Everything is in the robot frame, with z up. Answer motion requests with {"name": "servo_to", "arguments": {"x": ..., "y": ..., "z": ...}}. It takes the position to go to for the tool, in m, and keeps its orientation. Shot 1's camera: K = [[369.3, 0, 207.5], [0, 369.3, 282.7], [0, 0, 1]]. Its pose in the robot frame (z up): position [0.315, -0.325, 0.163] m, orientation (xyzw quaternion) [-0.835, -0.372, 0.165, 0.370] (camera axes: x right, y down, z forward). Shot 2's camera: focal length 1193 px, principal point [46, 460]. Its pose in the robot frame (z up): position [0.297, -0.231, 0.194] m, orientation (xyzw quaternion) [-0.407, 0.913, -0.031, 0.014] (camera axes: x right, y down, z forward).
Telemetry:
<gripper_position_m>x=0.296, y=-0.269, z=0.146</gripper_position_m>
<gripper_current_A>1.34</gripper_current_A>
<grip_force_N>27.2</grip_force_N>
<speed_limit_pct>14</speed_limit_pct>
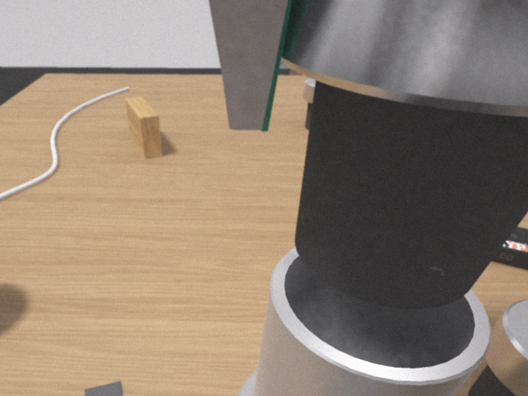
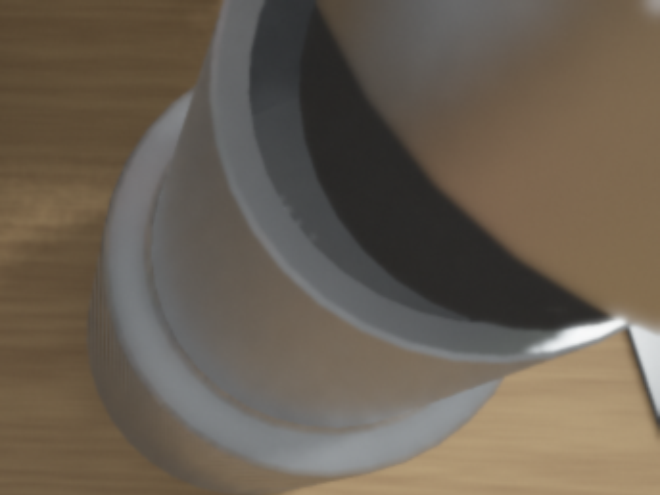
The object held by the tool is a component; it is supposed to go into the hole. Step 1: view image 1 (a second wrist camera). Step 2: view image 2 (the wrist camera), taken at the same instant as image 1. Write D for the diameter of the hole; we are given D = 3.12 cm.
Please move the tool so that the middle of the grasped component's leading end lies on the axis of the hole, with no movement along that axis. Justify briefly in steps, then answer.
Now at x=0.296, y=-0.269, z=0.146
Move by x=0.003, y=-0.002, z=0.000
x: 0.296 + 0.003 = 0.299
y: -0.269 - 0.002 = -0.271
z: 0.146 + 0.000 = 0.146
=> {"name": "servo_to", "arguments": {"x": 0.299, "y": -0.271, "z": 0.146}}
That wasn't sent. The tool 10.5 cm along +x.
{"name": "servo_to", "arguments": {"x": 0.401, "y": -0.269, "z": 0.146}}
